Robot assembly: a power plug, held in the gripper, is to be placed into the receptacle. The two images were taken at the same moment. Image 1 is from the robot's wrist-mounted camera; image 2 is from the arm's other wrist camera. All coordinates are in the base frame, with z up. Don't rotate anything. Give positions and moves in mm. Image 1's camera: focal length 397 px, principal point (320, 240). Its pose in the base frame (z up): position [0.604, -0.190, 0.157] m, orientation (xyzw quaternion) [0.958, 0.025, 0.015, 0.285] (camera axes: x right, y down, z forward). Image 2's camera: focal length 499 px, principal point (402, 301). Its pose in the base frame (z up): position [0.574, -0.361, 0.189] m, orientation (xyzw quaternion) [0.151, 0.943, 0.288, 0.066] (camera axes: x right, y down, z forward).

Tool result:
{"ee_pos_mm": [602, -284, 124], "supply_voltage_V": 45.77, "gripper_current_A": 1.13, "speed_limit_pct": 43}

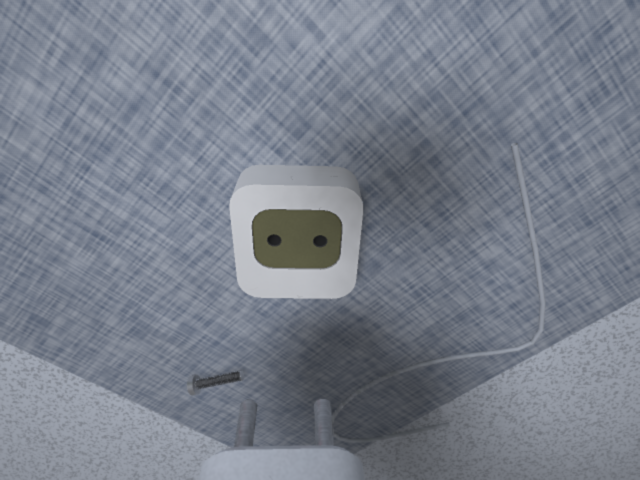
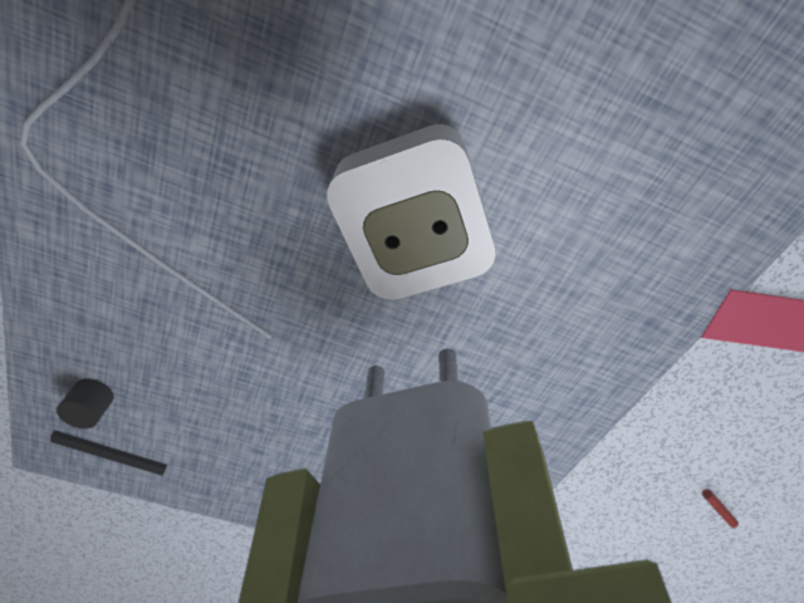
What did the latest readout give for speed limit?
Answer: 43%
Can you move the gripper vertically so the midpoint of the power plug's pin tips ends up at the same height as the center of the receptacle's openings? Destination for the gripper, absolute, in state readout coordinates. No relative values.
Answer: [602, -284, 50]
